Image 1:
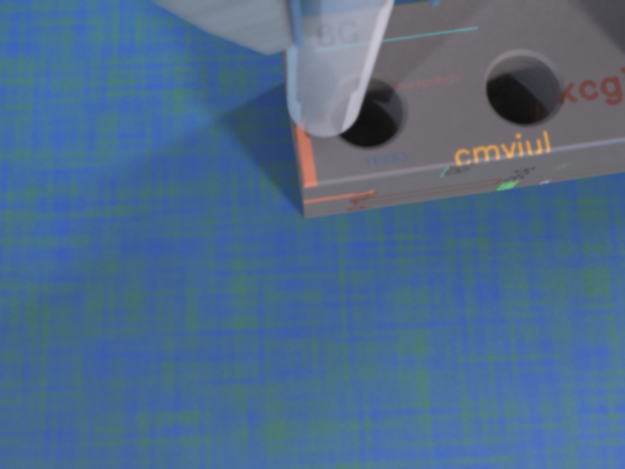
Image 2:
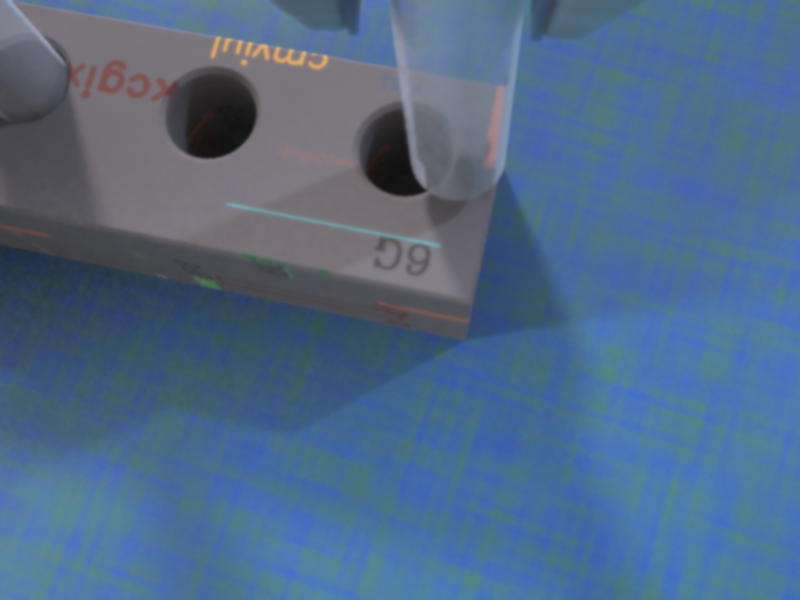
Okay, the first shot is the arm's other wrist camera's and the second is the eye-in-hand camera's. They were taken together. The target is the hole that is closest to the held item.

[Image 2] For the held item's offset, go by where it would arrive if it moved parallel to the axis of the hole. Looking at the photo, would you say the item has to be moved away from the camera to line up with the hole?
Yes

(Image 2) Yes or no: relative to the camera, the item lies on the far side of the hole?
No

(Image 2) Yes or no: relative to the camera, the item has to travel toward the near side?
No

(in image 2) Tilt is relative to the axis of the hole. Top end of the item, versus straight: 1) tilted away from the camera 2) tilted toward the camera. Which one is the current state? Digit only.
1

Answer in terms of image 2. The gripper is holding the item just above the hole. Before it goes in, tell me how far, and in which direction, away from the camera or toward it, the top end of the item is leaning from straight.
2 degrees, away from the camera

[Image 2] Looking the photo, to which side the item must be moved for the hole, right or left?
Left

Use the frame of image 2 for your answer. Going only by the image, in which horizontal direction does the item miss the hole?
Rightward

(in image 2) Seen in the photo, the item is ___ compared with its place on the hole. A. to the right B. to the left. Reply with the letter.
A
